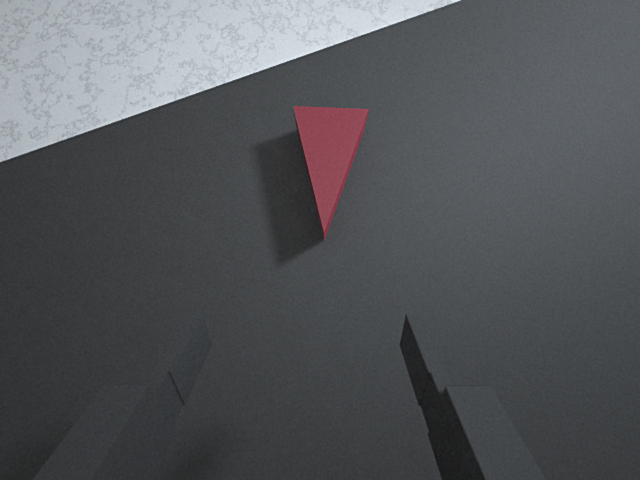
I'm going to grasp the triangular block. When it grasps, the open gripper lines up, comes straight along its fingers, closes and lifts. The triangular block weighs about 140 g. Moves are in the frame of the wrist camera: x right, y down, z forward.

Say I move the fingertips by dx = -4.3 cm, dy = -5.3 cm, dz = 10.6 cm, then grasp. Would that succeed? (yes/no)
no

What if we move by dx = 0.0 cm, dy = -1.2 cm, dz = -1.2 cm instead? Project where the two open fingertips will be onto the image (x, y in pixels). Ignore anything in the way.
(196, 314) and (410, 314)

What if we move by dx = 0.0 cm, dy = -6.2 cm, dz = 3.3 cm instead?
(229, 219) and (386, 218)
